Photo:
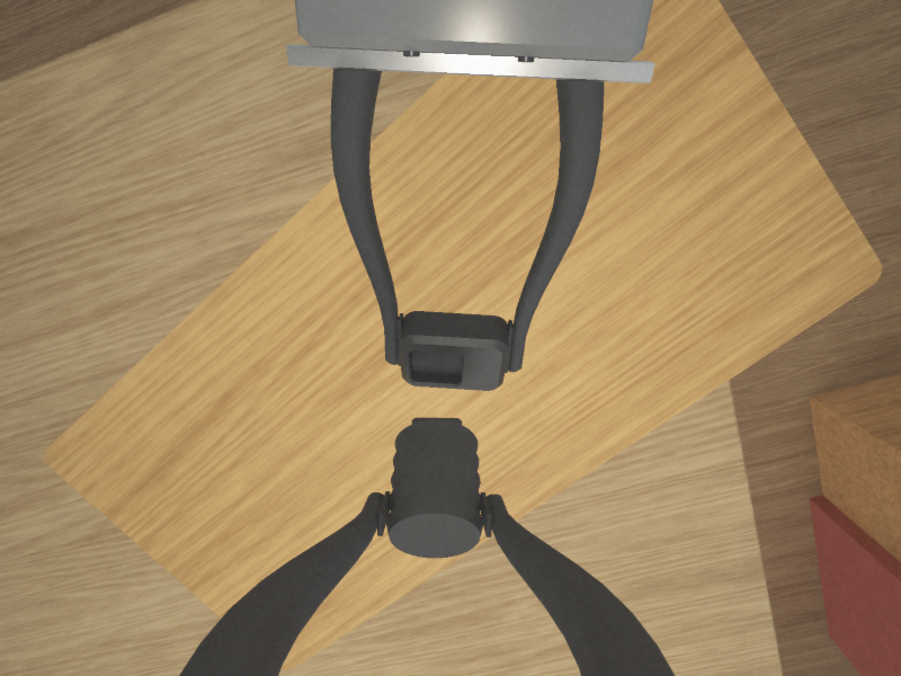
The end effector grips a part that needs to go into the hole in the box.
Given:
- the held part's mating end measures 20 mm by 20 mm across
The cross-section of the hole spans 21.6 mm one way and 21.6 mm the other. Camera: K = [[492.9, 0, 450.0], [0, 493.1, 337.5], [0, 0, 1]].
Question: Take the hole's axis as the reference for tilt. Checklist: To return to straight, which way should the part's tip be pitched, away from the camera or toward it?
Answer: The tip should be pitched 11° toward the camera.
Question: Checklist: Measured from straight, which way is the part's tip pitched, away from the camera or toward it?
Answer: The tip is pitched 11° away from the camera.
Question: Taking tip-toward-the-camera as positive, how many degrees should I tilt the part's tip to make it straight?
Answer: 11 degrees
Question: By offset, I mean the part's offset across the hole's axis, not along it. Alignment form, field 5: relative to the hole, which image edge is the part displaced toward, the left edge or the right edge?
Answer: Right edge
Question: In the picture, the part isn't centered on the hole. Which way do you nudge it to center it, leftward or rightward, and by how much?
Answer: Leftward, 2.9 mm
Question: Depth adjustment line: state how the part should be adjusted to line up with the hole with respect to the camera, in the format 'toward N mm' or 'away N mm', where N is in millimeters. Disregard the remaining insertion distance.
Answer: toward 11.0 mm
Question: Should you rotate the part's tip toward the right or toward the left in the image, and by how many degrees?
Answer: Toward the right, 3°
